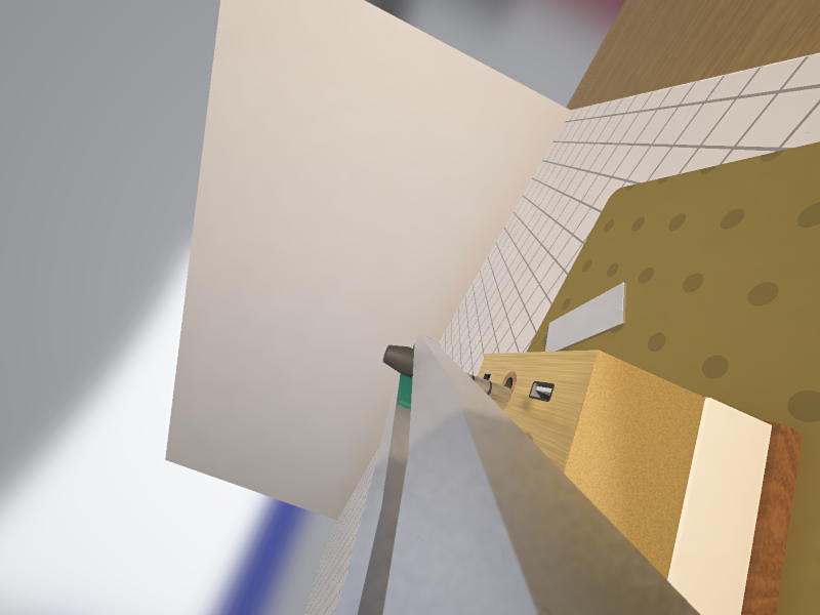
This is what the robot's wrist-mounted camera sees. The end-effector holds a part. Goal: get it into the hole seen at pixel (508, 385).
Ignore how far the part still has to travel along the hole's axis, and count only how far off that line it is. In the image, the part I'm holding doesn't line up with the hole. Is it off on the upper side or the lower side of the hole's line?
lower

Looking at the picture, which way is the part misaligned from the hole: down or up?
Down

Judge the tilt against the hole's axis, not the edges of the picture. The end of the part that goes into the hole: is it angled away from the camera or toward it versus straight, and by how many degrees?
Away from the camera, 3°

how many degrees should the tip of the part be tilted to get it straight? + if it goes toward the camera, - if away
+3°

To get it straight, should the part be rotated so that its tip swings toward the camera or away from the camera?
Toward the camera

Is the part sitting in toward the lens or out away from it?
in

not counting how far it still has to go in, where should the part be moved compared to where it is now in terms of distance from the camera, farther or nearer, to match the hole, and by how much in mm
farther, 11.5 mm

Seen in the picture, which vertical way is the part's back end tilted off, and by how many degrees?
Down, 3°

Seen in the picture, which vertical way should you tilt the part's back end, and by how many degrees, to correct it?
Up, 3°
